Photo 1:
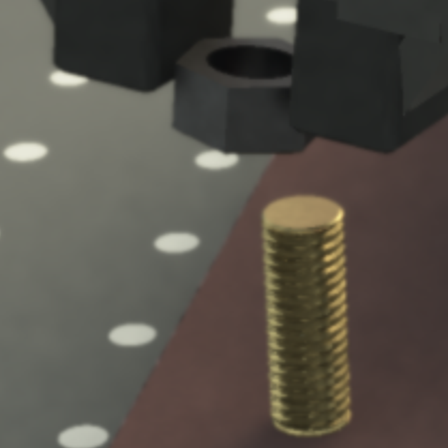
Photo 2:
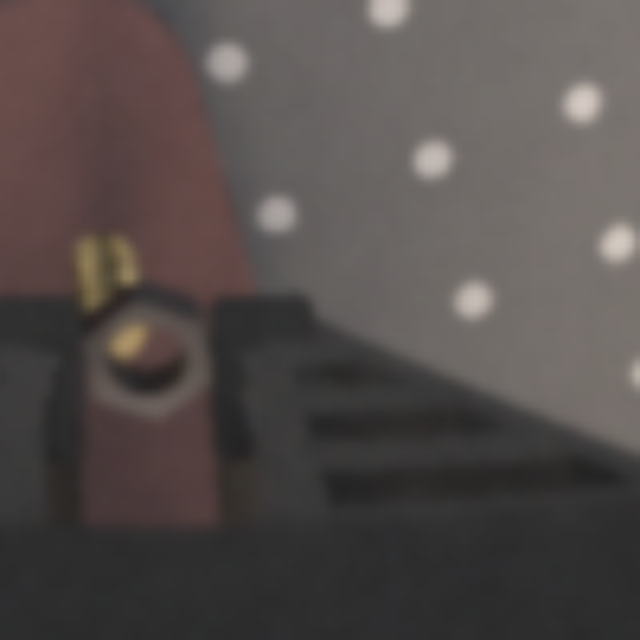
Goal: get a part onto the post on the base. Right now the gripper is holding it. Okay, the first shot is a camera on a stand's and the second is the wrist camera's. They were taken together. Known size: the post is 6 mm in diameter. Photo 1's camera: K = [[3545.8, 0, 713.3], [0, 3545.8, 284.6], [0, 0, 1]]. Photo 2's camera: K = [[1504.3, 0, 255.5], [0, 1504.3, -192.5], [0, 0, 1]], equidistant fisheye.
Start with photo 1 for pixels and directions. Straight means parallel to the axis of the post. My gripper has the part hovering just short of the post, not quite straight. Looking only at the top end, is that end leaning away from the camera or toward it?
Away from the camera.
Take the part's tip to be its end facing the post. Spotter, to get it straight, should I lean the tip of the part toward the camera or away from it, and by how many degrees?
Away from the camera, 2°
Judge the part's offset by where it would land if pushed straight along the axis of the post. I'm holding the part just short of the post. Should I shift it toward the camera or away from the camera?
I should shift it away from the camera.
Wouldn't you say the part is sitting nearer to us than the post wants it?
Yes
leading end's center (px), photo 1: [250, 130]
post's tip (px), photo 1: [302, 211]
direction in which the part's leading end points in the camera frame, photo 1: [-0.11, 0.91, 0.40]
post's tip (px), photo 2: [113, 329]
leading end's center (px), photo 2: [146, 332]
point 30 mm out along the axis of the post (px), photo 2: [140, 497]
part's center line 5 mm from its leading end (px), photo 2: [147, 361]
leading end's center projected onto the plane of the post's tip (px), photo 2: [140, 300]
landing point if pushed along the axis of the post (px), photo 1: [254, 221]
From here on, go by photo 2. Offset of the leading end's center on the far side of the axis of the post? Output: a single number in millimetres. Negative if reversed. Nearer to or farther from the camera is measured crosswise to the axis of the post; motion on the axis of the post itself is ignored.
-2.4
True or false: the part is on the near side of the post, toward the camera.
True
